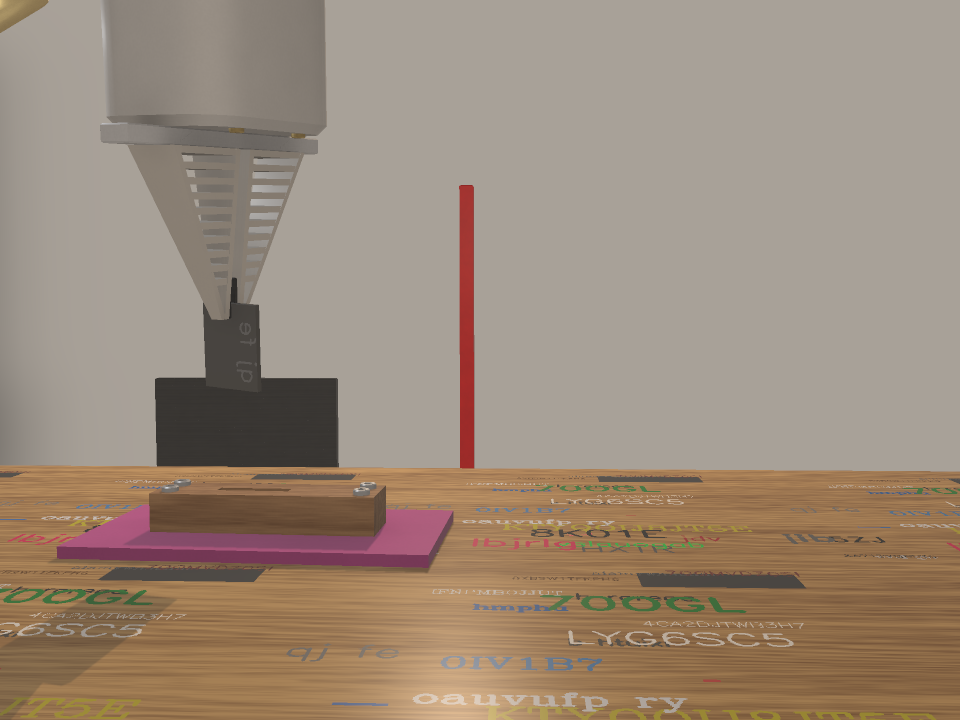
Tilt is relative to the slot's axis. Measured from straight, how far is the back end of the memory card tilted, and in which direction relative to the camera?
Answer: 7°, toward the camera
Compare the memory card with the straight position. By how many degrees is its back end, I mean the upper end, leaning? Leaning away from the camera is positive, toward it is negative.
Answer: -7°
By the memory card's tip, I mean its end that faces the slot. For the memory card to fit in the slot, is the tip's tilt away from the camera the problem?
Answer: Yes
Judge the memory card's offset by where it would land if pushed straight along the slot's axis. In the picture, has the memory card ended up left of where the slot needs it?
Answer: Yes
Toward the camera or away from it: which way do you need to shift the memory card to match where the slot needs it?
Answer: Toward
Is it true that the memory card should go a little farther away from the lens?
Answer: No
